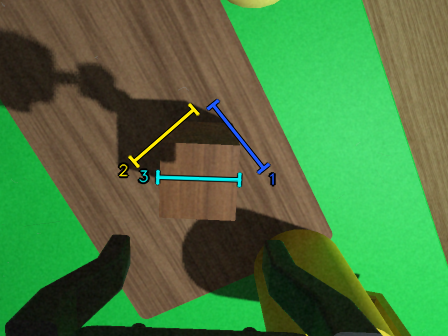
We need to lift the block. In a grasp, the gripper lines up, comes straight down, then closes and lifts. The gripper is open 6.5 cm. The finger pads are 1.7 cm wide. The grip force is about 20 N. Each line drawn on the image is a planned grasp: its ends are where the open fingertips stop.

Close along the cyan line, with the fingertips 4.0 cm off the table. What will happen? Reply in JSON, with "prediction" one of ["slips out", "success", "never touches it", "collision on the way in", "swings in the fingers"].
{"prediction": "success"}
